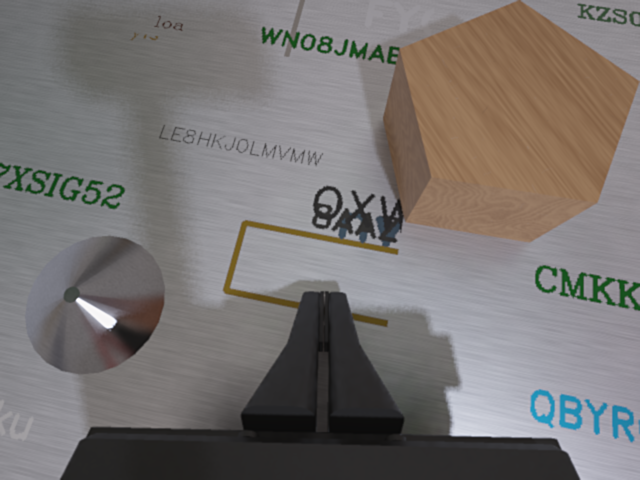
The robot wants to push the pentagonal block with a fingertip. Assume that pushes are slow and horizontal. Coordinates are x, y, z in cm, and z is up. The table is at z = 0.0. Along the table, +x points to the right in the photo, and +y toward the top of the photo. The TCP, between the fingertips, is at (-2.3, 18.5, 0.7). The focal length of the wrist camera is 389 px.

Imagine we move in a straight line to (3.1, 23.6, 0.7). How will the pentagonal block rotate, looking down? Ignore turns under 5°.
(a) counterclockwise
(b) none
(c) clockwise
b
